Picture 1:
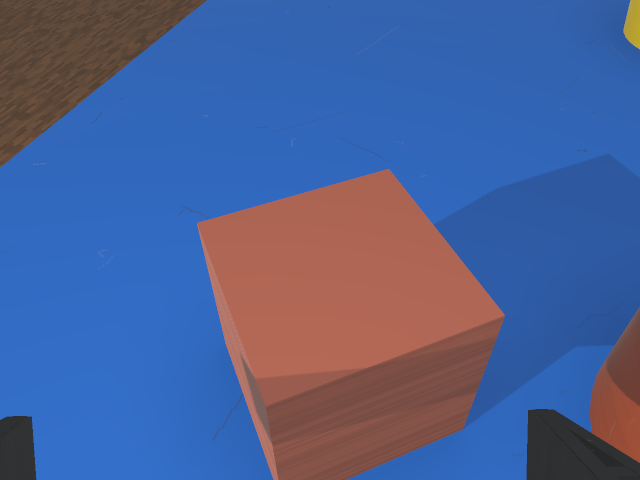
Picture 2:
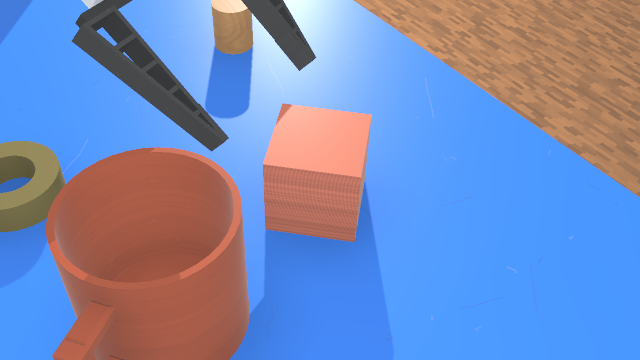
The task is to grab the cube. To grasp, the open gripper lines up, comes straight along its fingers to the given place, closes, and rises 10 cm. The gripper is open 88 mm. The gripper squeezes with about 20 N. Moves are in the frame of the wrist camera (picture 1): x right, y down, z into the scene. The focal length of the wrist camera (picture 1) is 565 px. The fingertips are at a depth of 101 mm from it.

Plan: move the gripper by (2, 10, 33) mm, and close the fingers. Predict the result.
It slips out as the fingers close.

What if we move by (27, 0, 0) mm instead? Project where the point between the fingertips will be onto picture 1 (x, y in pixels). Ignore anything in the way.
(432, 453)

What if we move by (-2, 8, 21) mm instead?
(280, 455)

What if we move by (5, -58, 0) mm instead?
(308, 127)

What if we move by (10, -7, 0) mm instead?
(338, 414)

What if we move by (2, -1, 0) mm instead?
(293, 451)
